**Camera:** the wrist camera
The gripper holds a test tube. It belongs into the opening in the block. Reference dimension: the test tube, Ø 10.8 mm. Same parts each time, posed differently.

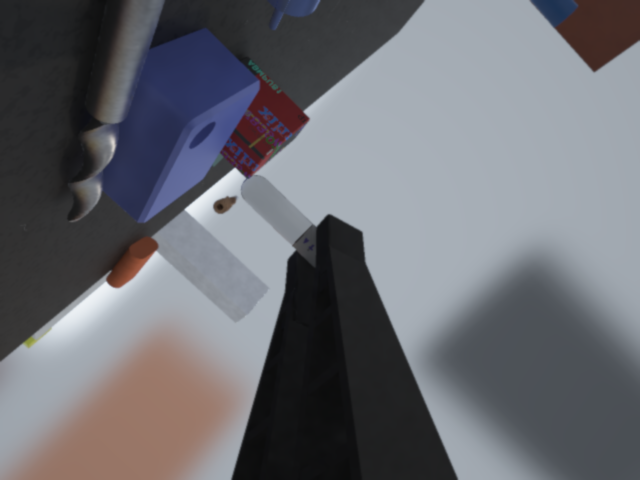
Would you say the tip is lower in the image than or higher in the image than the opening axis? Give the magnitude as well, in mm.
Lower, 0.9 mm
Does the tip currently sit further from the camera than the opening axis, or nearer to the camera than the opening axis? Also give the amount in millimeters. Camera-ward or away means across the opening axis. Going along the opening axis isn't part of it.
Further, 1.2 mm
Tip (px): (245, 179)
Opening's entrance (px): (202, 135)
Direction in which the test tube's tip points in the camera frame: [-0.72, -0.69, -0.11]

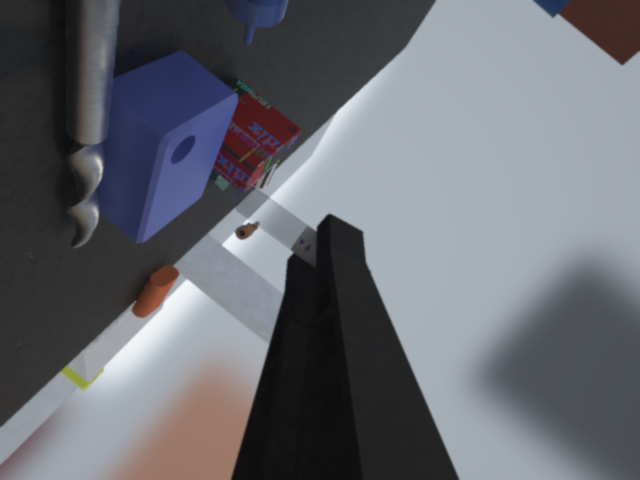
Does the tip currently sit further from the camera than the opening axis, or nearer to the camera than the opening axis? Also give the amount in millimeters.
Further, 2.7 mm
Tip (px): (237, 192)
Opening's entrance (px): (183, 149)
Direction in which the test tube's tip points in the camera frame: [-0.81, -0.58, 0.03]

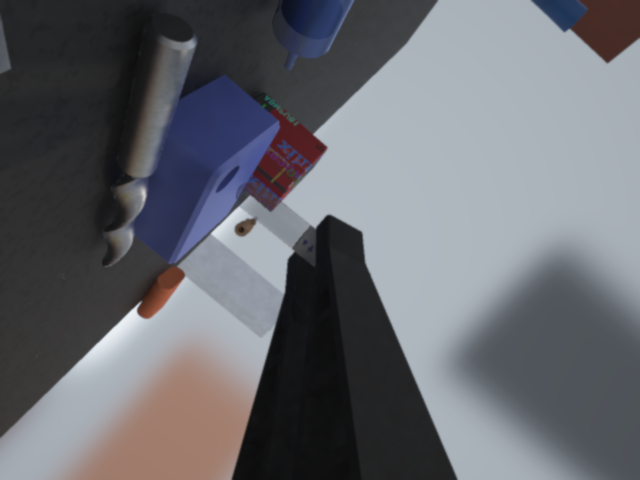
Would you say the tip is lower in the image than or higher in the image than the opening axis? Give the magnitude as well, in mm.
Higher, 0.6 mm
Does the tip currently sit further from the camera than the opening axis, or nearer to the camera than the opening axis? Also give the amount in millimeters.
Nearer, 1.4 mm
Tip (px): (239, 187)
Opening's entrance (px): (227, 179)
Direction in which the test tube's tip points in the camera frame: [-0.77, -0.63, -0.09]

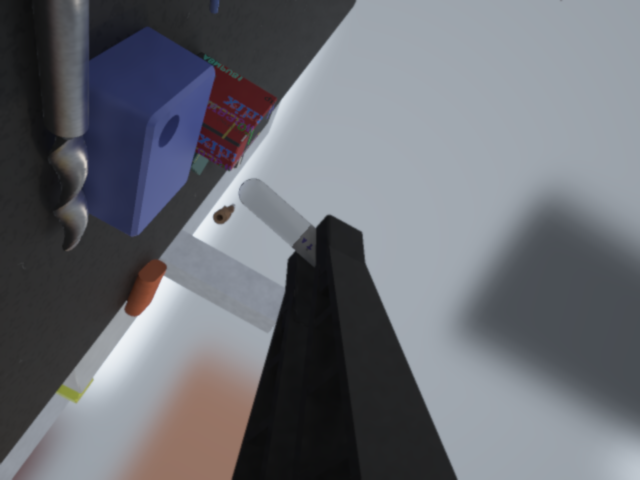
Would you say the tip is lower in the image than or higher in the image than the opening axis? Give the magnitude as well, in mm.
Lower, 2.8 mm
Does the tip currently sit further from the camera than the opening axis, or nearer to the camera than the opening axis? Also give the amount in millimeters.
Further, 4.2 mm
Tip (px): (242, 183)
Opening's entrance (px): (169, 131)
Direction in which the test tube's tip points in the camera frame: [-0.75, -0.66, -0.04]

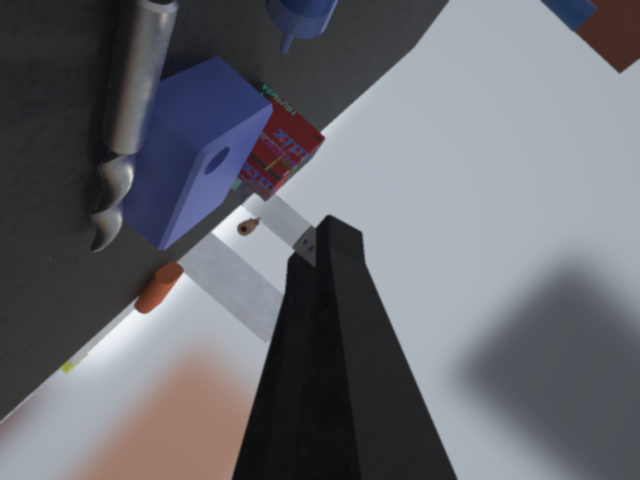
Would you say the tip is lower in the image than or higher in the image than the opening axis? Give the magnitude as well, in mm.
Lower, 0.8 mm
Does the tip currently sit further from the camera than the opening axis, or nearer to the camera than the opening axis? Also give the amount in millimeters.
Further, 2.0 mm
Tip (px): (241, 185)
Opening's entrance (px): (217, 161)
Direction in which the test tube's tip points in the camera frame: [-0.76, -0.64, -0.10]

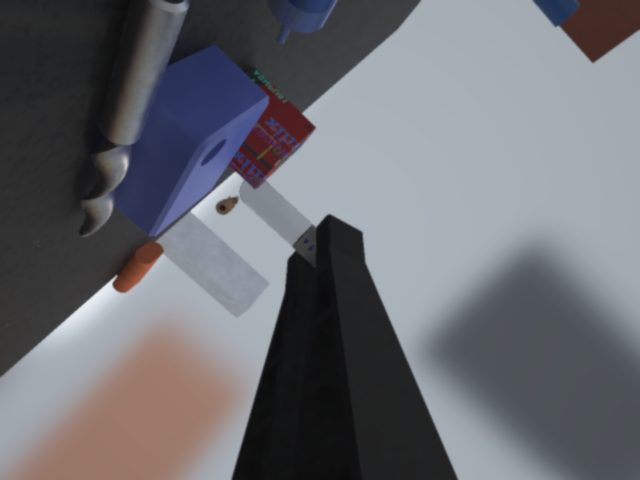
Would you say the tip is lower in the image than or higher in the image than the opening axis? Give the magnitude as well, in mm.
Lower, 0.3 mm
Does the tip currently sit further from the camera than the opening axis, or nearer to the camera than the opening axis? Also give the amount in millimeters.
Nearer, 0.1 mm
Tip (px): (243, 181)
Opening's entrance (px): (213, 152)
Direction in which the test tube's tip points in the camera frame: [-0.73, -0.67, -0.11]

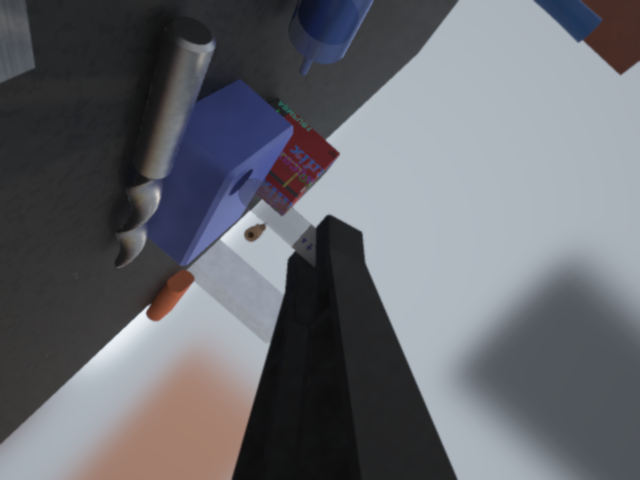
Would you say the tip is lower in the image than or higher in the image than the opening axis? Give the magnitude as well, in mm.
0.0 mm
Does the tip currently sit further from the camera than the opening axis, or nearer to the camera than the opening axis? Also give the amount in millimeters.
0.0 mm
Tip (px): (242, 183)
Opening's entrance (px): (241, 182)
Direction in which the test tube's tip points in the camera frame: [-0.75, -0.66, -0.04]

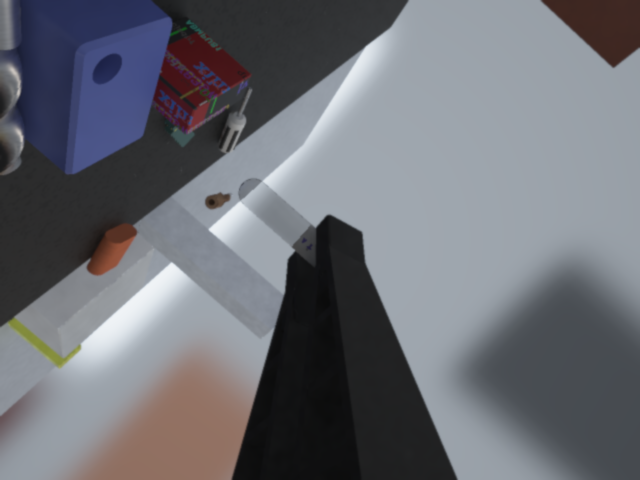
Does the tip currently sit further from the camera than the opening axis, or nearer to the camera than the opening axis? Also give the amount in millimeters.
Further, 4.6 mm
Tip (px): (242, 183)
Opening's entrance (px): (107, 69)
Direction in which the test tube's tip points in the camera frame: [-0.75, -0.66, -0.04]
